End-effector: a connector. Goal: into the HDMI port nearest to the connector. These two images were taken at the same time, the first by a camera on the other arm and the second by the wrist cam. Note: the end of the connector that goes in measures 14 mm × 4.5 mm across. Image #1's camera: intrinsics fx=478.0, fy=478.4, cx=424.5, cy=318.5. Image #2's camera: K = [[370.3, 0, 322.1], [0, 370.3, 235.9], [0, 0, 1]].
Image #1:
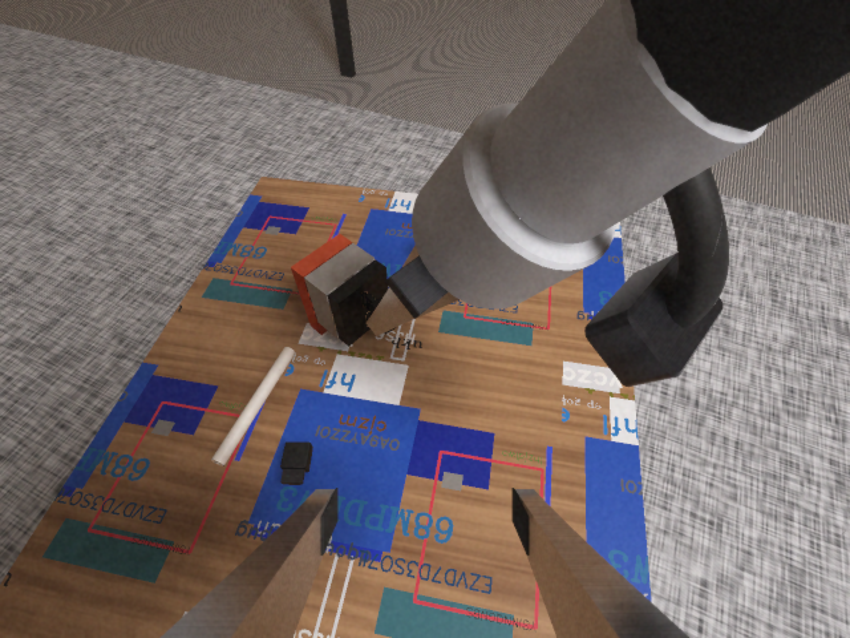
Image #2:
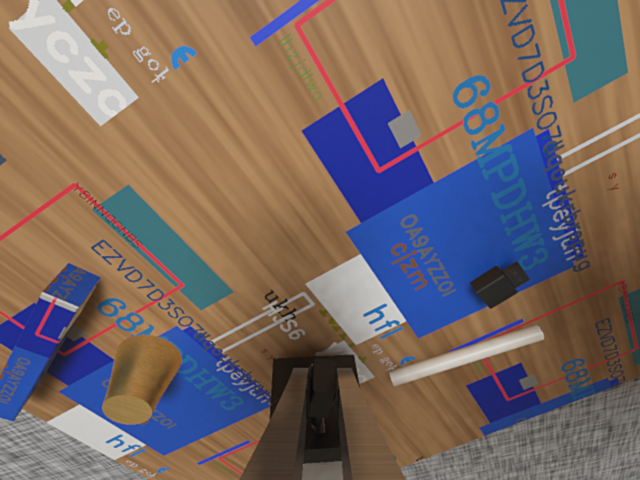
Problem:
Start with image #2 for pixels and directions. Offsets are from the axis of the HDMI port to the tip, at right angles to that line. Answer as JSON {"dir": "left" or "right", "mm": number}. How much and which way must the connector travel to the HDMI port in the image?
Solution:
{"dir": "right", "mm": 0.7}

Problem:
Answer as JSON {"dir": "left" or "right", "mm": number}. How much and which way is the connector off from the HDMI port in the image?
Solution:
{"dir": "left", "mm": 0.7}

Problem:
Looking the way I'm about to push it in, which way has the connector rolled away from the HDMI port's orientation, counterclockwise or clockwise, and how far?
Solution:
Clockwise, 4°.

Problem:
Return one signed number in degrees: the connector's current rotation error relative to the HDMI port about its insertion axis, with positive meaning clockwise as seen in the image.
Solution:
4

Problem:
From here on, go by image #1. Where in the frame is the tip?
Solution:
x=368, y=300

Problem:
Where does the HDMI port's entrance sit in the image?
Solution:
x=365, y=298

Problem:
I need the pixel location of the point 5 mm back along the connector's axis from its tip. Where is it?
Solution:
x=372, y=304

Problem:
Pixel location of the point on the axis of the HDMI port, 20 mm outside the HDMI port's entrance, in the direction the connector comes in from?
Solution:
x=385, y=313

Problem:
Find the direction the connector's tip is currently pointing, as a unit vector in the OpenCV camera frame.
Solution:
[-0.62, -0.62, 0.47]

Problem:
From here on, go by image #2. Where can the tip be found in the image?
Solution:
x=315, y=413

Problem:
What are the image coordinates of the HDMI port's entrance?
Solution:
x=317, y=416

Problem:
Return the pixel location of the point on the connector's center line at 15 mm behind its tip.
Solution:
x=320, y=392

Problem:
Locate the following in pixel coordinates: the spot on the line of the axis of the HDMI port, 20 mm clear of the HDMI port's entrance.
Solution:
x=317, y=388

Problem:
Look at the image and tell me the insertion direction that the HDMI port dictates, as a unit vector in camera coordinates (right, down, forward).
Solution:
[0.00, 0.86, 0.51]

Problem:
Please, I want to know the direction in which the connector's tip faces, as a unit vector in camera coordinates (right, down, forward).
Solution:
[-0.16, 0.86, 0.49]

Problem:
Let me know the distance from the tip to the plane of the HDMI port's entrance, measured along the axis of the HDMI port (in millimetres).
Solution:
2.5

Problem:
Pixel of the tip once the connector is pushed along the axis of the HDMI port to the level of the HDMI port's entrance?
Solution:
x=315, y=416

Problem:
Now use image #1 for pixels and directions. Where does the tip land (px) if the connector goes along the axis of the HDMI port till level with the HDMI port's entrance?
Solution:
x=366, y=298
